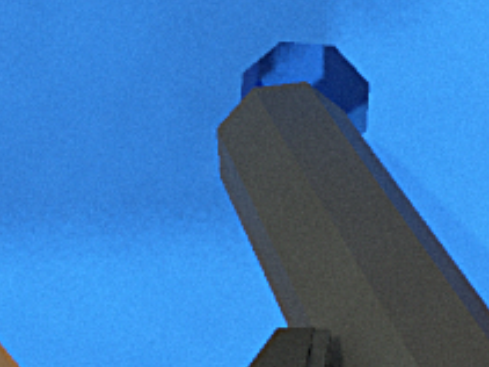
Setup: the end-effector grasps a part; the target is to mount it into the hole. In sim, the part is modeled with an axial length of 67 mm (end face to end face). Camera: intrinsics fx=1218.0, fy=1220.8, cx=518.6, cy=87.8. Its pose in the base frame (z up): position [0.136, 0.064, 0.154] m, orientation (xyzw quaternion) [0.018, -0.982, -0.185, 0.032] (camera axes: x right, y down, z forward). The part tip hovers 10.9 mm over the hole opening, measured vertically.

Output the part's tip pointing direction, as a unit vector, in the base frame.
[0.35, -0.01, -0.94]

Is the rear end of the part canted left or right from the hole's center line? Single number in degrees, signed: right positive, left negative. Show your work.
Tip at (281, 141)
30 mm back along its center line: (351, 260)
If it were straight, that would be at (243, 266)
The difference has a component of 102.8 px right
At about 10.22 px/mm, that's 102.8 / 10.22 = 10.1 mm
Its rear end leans asin(10.1 / 30) = 20° that way, so its tip points left
Final answer: 20

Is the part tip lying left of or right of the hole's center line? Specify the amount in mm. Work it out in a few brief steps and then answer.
Tip at (281, 141), hole at (304, 102)
Gap along the axis ≈ 10.9 mm
Pushed straight in, it lands at (291, 107)
Its miss has a component of 11.4 px left
Scale that way ≈ 7.87 px/mm
Offset = 11.4 / 7.87 = 1.4 mm
Final answer: 1.4 mm left

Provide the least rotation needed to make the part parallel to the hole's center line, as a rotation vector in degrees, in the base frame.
[1, 20, 0]

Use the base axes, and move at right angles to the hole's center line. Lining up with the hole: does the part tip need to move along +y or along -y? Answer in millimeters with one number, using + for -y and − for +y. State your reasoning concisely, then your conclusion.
Move right ≈ 1.4 mm, along [-0.96, 0.28, 0.00]
Move farther from the camera ≈ -1.1 mm, along [0.28, 0.96, 0.00]
y: 1.4 × 0.28 + -1.1 × 0.96 = -0.7 mm
Final answer: 0.7

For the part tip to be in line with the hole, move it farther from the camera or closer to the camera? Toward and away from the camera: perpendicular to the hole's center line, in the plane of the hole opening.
closer
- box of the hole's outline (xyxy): [240, 42, 369, 161]
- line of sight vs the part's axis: 27°
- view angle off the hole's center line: 23°
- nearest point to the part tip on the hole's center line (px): (295, 136)
